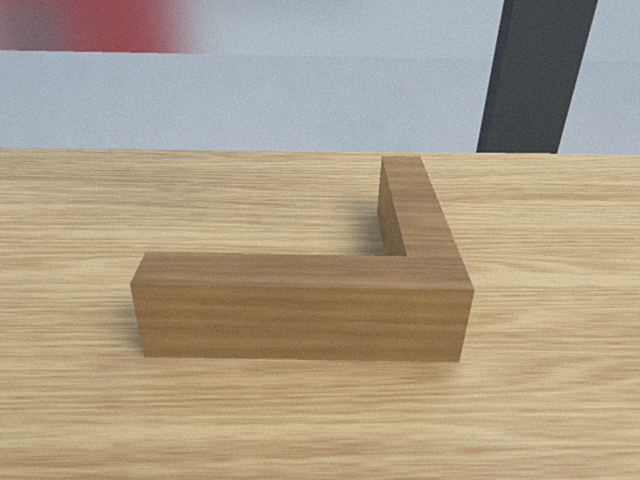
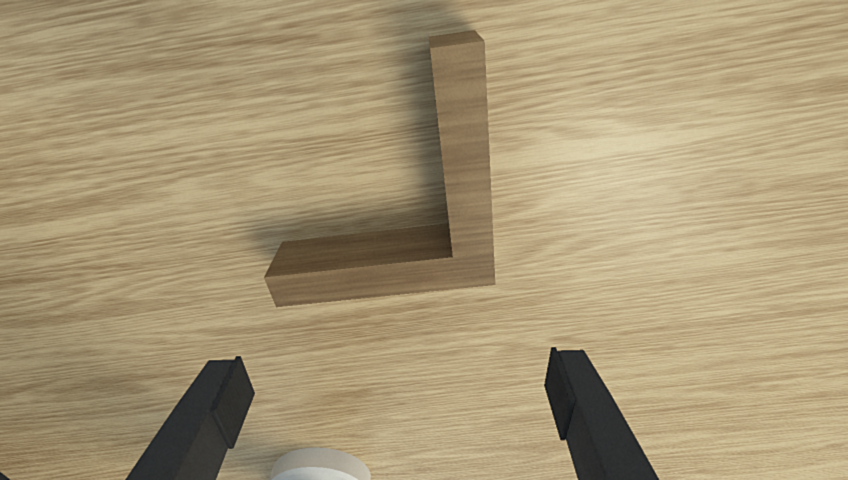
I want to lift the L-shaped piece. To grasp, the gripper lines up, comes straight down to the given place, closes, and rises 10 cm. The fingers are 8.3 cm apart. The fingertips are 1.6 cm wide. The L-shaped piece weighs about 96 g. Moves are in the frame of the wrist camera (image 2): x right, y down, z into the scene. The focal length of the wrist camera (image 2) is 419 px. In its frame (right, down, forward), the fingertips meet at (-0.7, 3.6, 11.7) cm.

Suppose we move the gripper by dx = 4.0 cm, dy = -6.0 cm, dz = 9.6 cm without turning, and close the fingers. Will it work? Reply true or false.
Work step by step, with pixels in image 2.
Open fingertips: (406, 195) and (569, 190)
Their height above the table: 1.8 cm
Way in: clear.
The fingers overlap it by 1.6 cm from their tips.
Width at the pads: 2.0 cm
Once gripped, the pads press on it head-on.
Weight: about 96 g
Center of mass: (415, 216), 2.9 cm horizontally from the middle of where it's gripped
The pads can hold that.
Answer: true
